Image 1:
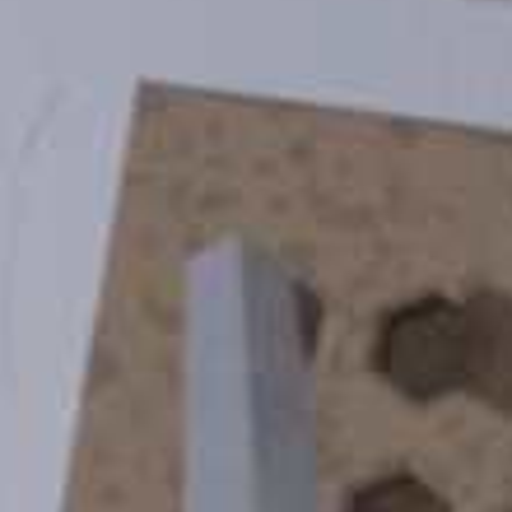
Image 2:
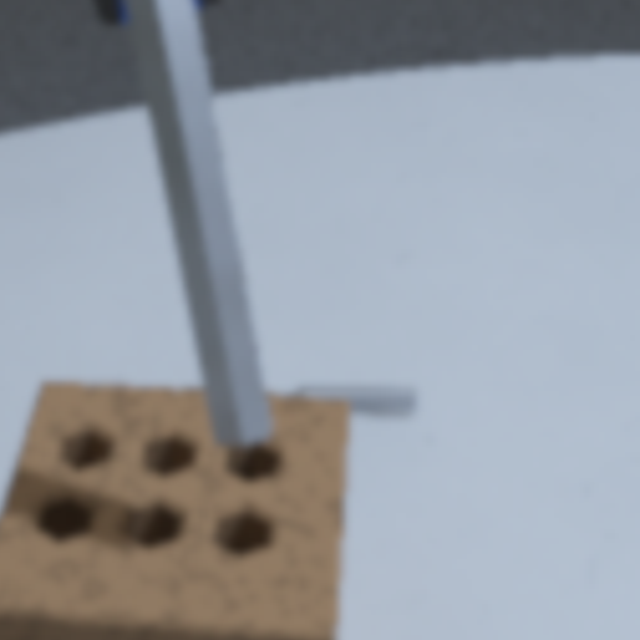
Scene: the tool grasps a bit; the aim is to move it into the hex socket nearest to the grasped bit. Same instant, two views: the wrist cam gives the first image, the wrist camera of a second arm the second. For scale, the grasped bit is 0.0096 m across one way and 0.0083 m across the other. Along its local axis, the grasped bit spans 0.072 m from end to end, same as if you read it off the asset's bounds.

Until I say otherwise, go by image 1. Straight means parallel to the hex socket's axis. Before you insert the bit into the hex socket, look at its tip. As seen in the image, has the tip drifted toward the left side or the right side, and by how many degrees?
The left side, 8 degrees

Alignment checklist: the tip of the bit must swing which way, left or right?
right

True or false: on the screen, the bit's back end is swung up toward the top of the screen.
False

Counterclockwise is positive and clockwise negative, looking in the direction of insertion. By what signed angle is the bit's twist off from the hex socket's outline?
+8°

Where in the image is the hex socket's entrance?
(271, 321)

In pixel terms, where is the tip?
(237, 288)

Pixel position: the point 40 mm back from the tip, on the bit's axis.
(246, 456)

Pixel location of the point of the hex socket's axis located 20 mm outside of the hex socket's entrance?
(238, 289)

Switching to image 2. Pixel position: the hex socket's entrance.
(242, 529)

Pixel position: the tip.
(244, 437)

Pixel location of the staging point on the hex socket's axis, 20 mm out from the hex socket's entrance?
(243, 437)

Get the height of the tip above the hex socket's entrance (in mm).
20.1 mm

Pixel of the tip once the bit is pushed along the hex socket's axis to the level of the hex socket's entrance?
(242, 529)

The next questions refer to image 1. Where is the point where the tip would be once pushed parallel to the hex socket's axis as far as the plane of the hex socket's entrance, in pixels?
(269, 320)

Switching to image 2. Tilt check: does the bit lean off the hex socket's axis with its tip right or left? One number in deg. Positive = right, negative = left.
11

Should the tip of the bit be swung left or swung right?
It should be swung left.
